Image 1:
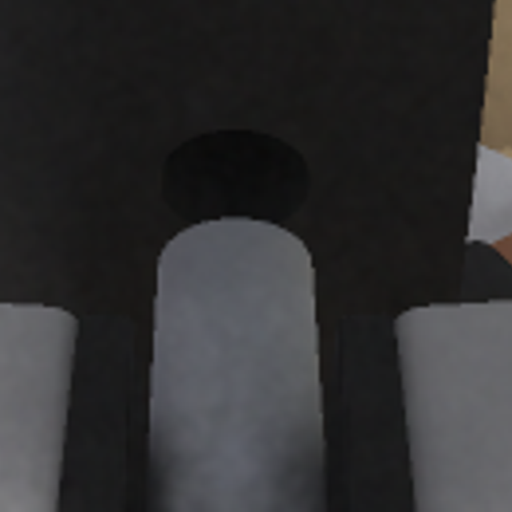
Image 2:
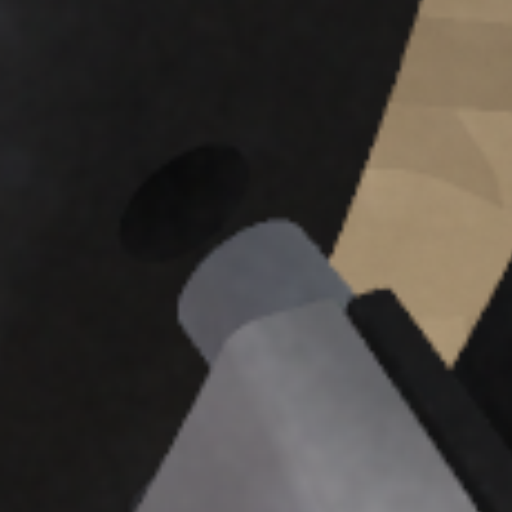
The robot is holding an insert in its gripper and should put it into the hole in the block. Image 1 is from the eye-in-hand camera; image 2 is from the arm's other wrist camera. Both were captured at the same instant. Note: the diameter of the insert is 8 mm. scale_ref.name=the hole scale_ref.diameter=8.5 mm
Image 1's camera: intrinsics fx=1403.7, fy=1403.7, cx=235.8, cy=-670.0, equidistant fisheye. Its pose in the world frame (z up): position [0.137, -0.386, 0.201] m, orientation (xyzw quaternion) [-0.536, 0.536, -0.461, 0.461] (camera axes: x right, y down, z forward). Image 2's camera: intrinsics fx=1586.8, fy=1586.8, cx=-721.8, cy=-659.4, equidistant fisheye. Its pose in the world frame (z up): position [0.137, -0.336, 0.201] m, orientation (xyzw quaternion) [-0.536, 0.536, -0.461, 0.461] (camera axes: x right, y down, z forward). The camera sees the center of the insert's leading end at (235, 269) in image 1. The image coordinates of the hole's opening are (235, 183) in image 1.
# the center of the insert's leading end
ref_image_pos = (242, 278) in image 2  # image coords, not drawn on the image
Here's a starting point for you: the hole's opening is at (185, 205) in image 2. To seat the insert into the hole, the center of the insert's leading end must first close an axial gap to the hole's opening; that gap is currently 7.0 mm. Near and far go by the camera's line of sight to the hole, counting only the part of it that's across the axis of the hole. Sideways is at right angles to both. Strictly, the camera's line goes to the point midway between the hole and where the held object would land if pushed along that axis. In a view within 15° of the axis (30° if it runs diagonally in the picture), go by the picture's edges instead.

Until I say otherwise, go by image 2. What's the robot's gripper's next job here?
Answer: It's lined up and straight, so slide it straight in.
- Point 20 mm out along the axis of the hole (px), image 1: (234, 460)
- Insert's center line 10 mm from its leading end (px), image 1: (235, 412)
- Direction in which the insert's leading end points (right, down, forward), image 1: [0.00, -0.15, 0.99]
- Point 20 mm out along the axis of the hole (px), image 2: (360, 437)
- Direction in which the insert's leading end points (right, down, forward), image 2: [0.00, -0.15, 0.99]
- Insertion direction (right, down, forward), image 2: [0.00, -0.15, 0.99]
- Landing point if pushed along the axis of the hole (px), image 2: (185, 203)
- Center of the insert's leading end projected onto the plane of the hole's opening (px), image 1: (235, 182)
